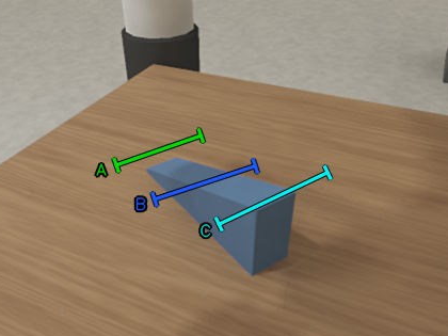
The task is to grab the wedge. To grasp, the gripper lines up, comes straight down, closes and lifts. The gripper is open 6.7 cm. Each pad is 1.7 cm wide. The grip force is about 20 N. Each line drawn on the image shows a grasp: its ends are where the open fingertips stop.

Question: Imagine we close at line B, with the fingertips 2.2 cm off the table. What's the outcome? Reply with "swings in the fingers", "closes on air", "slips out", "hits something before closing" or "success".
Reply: success
